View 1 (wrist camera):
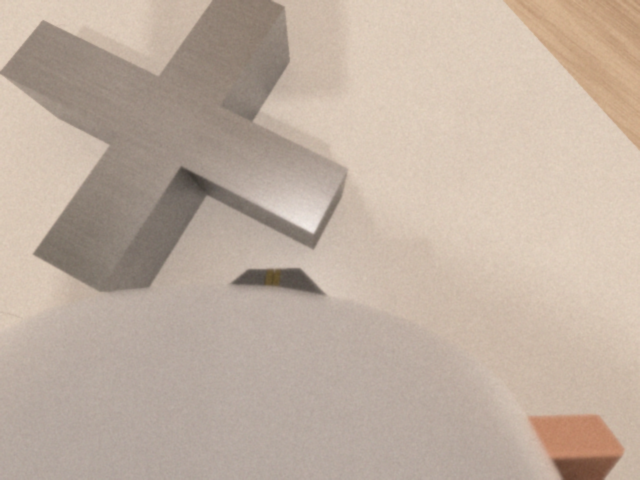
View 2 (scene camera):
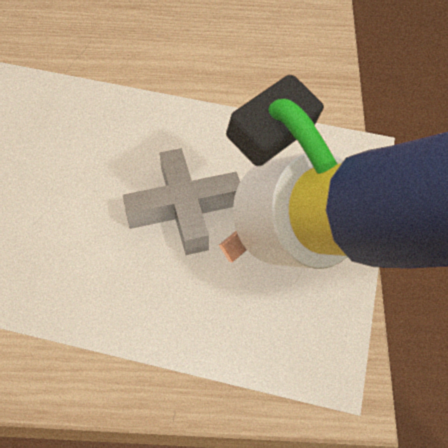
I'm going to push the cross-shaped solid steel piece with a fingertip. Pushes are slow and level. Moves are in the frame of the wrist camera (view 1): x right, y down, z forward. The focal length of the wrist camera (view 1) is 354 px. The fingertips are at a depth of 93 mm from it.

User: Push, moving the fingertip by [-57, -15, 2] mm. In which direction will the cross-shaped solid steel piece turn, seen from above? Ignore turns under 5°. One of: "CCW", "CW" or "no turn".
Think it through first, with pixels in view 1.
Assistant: The push goes from [275, 282] to [64, 226].
In view 1, it goes mostly left.
The center of mass is at [184, 140].
The push's line passes below the center of mass.
Pushing left, below the center of mass, turns it clockwise.
Answer: CW

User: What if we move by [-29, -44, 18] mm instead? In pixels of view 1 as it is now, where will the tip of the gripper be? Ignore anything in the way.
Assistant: [191, 135]

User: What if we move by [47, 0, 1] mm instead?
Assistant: [455, 281]

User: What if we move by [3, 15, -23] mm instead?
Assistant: [274, 371]

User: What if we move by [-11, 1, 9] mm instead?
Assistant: [240, 282]
